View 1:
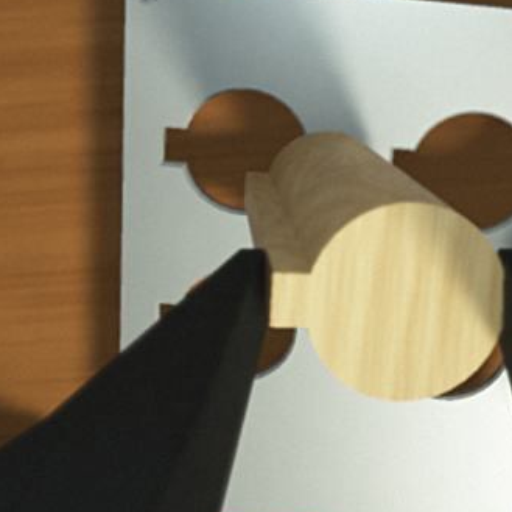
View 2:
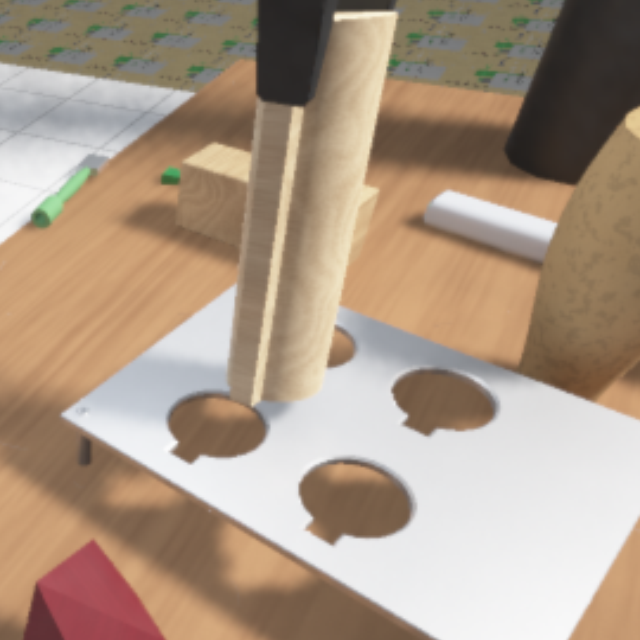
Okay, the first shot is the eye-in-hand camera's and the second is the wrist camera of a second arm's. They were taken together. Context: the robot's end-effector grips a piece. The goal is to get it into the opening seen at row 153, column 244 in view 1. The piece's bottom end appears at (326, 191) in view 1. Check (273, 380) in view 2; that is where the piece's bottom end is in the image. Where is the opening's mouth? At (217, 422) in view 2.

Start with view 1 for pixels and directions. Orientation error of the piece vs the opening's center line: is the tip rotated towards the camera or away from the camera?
away

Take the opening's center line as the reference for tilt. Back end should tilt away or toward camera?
away

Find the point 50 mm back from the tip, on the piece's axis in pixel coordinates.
(358, 235)

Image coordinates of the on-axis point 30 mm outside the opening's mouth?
(225, 189)

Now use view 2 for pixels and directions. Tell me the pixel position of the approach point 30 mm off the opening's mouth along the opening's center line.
(230, 344)

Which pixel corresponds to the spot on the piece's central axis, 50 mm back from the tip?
(299, 217)

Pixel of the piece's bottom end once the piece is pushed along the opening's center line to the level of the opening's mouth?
(269, 397)

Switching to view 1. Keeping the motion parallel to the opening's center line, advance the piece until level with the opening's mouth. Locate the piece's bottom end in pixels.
(328, 183)
